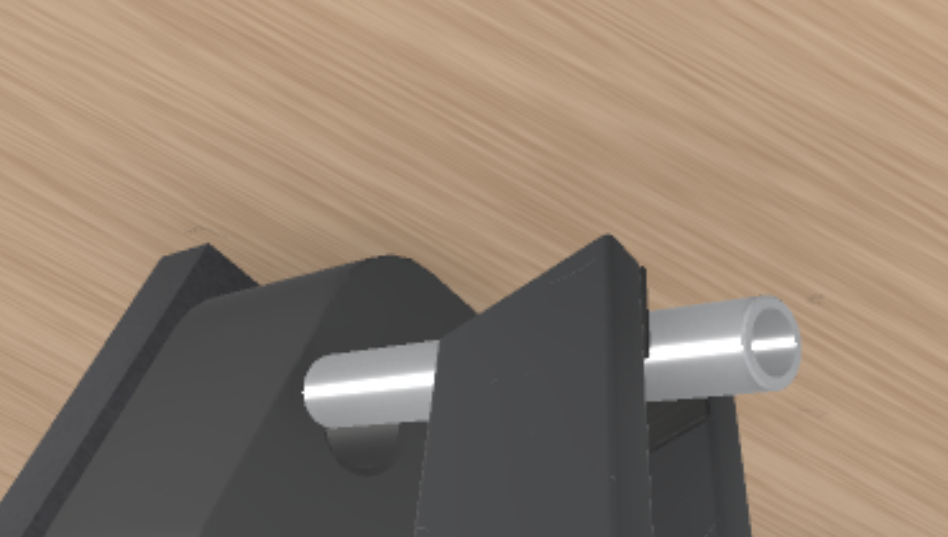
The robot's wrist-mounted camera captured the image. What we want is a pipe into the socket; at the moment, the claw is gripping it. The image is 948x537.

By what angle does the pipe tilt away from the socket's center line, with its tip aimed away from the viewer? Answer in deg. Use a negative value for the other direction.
-1.3
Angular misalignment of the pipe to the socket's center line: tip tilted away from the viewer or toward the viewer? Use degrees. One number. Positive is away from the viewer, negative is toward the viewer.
-1.3
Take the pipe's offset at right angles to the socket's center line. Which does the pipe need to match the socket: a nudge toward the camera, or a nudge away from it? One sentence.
It needs a nudge away from the camera.
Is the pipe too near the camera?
Yes
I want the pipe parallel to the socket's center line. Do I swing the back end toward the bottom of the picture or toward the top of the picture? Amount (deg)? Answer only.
Up, 1.6°
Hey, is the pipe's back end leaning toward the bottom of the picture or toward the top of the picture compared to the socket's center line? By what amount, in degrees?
Down, 1.6°
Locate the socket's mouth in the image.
(367, 422)
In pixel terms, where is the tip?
(333, 391)
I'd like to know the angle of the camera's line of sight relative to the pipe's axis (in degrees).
35.9°
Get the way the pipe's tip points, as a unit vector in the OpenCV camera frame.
[-0.70, 0.20, 0.68]
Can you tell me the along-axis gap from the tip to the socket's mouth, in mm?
1.4 mm
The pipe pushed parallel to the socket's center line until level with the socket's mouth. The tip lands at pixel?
(327, 392)
